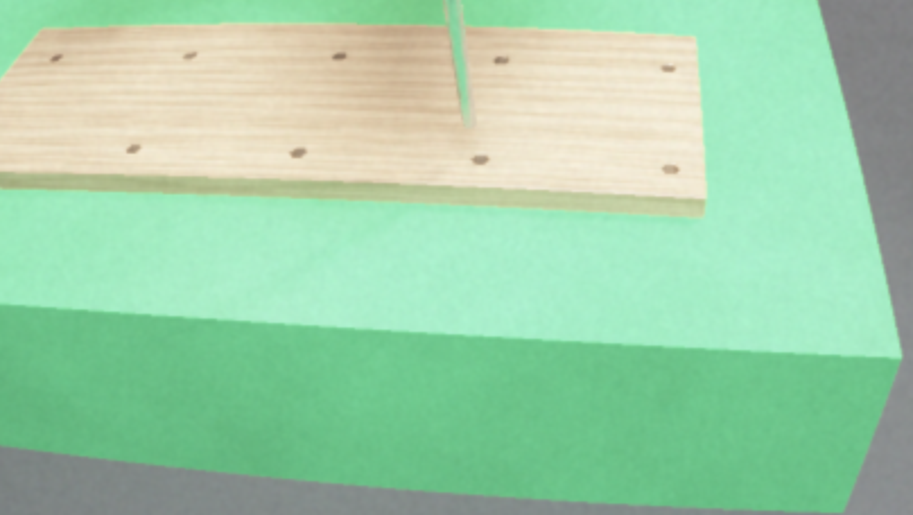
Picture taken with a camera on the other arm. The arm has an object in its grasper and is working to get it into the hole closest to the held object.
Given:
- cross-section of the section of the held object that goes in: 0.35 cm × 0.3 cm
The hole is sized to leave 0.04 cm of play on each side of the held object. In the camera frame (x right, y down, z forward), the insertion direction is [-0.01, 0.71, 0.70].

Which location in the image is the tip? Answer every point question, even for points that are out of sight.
[469, 124]

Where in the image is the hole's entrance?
[480, 158]

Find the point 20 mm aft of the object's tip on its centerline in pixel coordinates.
[460, 62]

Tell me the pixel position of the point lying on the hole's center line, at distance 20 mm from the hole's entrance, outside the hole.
[476, 84]

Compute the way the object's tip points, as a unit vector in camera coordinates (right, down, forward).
[0.03, 0.51, 0.86]

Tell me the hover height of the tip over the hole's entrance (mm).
10

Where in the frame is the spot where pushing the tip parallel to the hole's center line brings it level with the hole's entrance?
[471, 158]

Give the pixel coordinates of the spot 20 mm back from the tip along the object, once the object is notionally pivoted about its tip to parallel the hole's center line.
[465, 47]

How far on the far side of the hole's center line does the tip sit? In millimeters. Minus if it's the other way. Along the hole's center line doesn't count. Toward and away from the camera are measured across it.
0

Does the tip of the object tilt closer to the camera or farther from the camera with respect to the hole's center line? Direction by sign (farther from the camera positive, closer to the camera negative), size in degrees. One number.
+14.5

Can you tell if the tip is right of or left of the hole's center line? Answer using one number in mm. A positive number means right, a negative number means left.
-2

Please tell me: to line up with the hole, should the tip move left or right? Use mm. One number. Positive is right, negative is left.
+2

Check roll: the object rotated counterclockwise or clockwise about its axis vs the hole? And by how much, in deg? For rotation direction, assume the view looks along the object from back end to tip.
Can't tell exactly from this view: somewhere between 37.0° clockwise and 19.0° counterclockwise. I'd look again from closer, or from another side.

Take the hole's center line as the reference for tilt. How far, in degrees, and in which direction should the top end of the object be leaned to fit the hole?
3.3° to the right

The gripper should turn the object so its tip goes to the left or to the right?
So the tip goes to the left.

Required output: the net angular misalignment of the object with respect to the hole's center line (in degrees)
14.9

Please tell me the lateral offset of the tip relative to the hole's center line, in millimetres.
2
